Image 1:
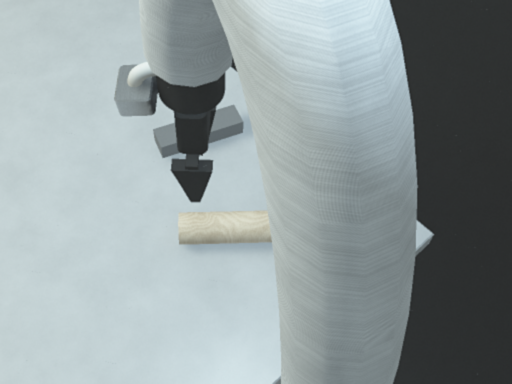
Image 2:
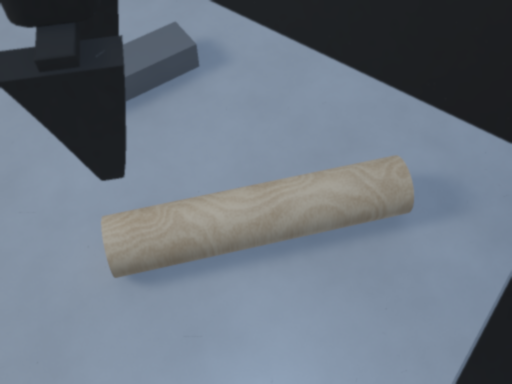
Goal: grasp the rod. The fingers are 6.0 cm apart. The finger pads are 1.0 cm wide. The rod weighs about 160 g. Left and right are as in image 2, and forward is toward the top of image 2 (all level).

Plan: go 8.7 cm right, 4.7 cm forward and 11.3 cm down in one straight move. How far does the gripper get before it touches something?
About 12.7 cm
